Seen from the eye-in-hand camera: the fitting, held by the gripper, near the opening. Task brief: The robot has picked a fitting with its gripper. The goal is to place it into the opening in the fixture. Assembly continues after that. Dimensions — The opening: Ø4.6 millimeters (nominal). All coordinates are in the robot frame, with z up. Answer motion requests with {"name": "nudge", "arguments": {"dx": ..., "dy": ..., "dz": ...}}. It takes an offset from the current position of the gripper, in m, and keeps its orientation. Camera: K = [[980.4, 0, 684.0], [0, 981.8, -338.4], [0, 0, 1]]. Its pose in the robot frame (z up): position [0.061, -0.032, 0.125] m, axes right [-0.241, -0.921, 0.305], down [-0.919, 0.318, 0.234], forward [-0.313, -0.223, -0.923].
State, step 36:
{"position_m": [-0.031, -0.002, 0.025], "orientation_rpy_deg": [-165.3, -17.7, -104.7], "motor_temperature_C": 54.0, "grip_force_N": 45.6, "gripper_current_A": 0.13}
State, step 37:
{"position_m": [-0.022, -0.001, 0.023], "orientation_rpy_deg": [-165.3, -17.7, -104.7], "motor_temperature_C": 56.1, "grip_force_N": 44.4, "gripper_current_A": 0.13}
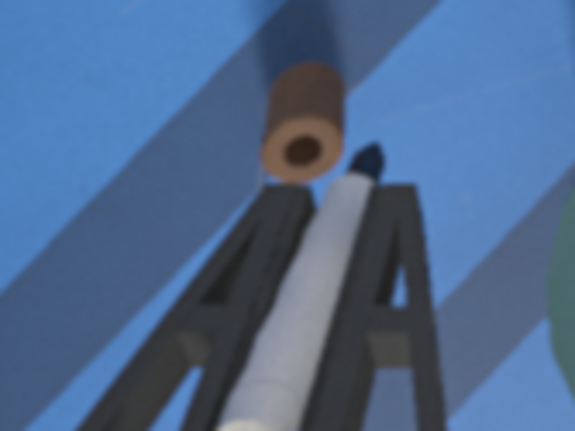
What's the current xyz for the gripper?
[-0.022, -0.001, 0.023]

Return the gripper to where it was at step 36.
{"name": "nudge", "arguments": {"dx": -0.009, "dy": -0.001, "dz": 0.002}}

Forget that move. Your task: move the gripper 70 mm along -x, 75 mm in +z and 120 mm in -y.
{"name": "nudge", "arguments": {"dx": -0.070, "dy": -0.120, "dz": 0.075}}

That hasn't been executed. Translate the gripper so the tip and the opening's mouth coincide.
{"name": "nudge", "arguments": {"dx": 0.002, "dy": 0.008, "dz": -0.002}}
